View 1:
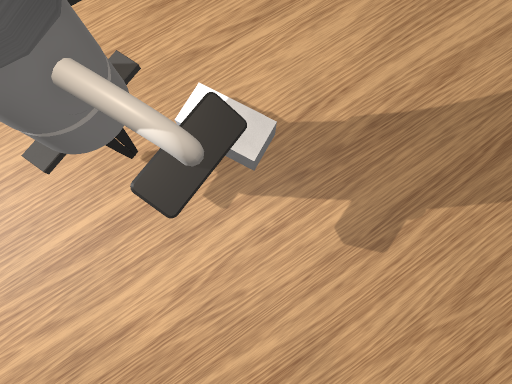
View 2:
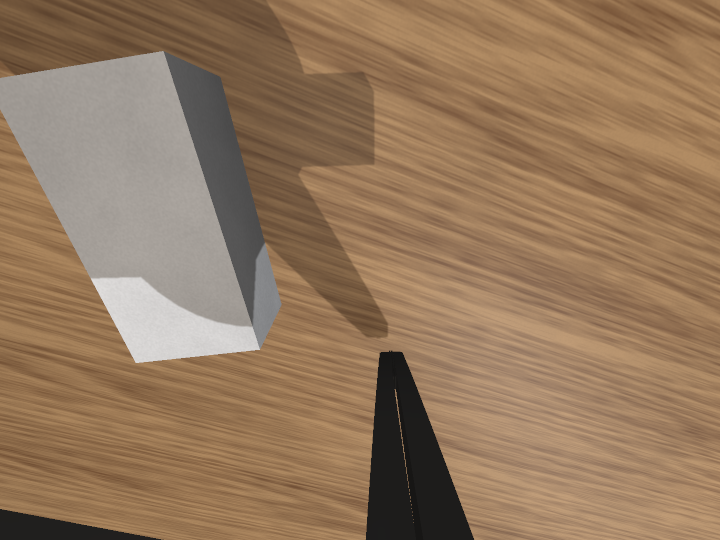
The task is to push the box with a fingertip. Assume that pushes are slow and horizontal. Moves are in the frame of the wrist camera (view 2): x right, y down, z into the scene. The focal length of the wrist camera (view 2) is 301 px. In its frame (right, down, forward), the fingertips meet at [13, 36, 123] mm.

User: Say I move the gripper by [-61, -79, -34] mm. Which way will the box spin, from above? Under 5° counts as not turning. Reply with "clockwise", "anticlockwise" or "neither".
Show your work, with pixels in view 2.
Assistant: The push goes from [390, 356] to [198, 122].
In view 2, it goes mostly up.
The center of mass is at [176, 225]. Projected to the push's height, it's at [187, 220].
The push's line passes right of the center of mass.
Pushing up, right of the center of mass, turns it counterclockwise.
Answer: anticlockwise
